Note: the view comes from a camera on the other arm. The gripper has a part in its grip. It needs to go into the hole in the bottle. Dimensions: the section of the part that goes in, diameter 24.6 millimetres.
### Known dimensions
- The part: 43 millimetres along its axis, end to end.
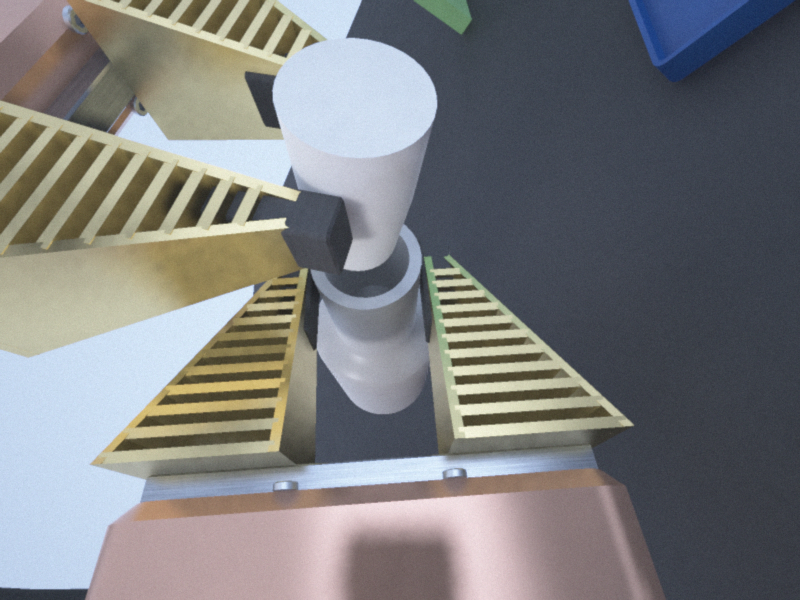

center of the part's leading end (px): (357, 235)
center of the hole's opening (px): (365, 258)
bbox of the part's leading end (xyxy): [318, 203, 396, 270]
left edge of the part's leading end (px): (318, 240)
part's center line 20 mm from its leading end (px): (357, 187)
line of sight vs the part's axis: 31°
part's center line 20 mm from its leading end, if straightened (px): (348, 184)
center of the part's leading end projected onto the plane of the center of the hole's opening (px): (360, 254)
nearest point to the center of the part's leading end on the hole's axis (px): (363, 239)

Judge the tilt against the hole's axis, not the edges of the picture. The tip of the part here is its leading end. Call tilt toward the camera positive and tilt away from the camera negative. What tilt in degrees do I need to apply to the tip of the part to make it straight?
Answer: +3°

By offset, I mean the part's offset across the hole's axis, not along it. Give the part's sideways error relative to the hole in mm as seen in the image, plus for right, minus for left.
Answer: -1.2 mm

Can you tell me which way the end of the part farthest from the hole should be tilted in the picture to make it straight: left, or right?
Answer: Left

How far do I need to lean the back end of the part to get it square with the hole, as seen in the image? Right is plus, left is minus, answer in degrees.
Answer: -5°

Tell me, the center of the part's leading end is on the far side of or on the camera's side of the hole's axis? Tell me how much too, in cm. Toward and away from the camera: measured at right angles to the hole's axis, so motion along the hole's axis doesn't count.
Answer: 0.15 cm to the far side
